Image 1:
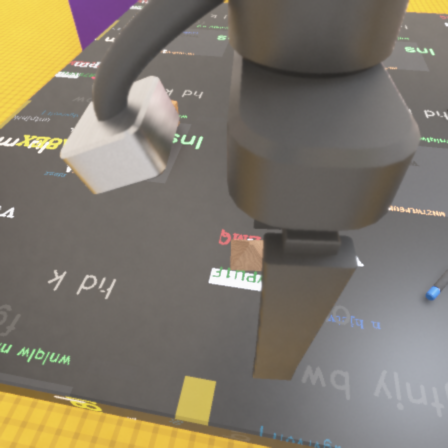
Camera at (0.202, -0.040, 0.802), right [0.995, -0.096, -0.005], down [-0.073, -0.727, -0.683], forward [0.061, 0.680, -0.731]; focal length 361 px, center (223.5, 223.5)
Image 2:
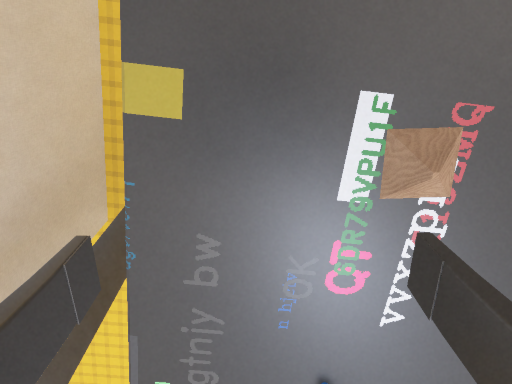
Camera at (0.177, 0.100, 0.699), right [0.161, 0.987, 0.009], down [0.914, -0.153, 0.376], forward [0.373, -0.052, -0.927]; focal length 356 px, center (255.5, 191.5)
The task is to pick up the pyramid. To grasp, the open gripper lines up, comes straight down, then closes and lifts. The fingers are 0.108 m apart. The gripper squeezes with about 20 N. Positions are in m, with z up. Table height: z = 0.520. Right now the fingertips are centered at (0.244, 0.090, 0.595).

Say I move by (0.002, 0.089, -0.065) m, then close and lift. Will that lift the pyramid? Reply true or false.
false
